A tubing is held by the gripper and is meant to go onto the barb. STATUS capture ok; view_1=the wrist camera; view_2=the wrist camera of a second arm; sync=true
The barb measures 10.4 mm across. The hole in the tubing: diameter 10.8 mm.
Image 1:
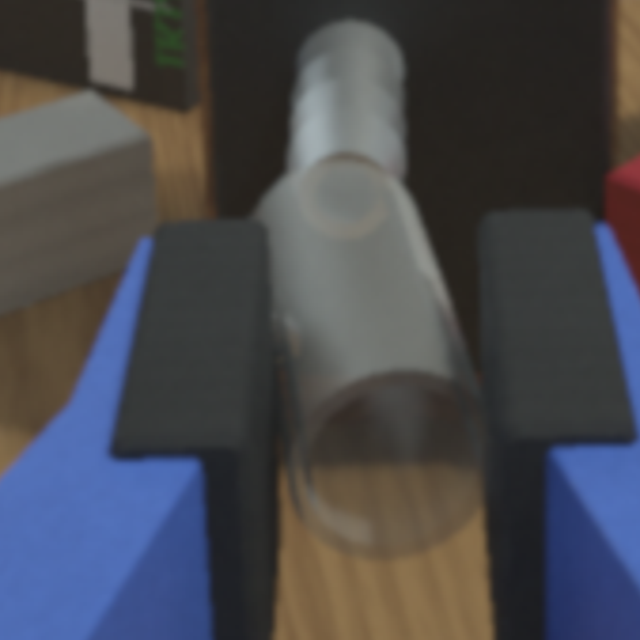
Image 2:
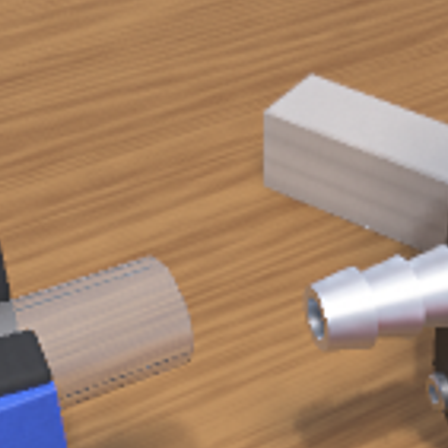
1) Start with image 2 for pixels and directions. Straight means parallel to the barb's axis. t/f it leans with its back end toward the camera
true

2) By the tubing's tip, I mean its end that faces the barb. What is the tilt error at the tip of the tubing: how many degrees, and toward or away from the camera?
7° away from the camera

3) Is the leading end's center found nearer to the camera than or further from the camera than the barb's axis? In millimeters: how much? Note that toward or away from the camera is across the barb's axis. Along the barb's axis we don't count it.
4 mm nearer

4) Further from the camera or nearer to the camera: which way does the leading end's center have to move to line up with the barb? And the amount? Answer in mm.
4 mm further

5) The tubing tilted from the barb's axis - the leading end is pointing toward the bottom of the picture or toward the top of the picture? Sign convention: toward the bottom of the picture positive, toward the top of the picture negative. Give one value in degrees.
-6

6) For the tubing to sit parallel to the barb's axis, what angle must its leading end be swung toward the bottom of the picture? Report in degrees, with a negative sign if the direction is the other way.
6

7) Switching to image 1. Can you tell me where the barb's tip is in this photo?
[345, 195]

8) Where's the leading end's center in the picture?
[333, 238]

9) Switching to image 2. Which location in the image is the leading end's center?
[168, 310]

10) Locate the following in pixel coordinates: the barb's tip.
[315, 318]

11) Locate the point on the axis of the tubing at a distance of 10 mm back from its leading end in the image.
[87, 338]

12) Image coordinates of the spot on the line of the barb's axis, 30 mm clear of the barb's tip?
[72, 377]

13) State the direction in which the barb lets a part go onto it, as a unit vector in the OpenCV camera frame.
[0.91, -0.24, 0.34]

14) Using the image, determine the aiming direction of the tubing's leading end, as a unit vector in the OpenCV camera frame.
[0.83, -0.33, 0.44]

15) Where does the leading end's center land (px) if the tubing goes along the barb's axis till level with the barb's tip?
[316, 275]

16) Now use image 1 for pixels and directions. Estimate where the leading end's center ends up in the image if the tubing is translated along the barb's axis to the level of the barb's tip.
[338, 127]

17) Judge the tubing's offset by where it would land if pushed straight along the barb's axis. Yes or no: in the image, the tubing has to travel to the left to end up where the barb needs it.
No

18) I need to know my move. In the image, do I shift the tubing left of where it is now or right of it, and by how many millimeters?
Right of it, 1 mm
